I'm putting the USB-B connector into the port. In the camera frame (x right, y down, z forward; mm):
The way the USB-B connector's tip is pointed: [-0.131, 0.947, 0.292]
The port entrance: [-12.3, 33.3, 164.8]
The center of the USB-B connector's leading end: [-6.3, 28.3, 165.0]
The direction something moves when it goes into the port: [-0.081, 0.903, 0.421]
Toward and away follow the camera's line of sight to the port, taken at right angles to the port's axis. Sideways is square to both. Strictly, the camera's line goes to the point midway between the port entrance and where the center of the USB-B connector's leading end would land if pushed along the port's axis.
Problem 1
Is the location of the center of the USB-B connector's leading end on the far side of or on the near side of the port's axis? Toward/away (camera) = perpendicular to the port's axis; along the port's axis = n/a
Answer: Far side
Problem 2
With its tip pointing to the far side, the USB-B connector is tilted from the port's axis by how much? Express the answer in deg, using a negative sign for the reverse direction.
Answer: -7.8
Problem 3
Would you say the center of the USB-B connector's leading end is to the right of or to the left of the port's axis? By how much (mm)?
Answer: Right, 5.6 mm
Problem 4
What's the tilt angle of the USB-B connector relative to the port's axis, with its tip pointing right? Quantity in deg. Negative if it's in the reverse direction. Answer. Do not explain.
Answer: -3.0
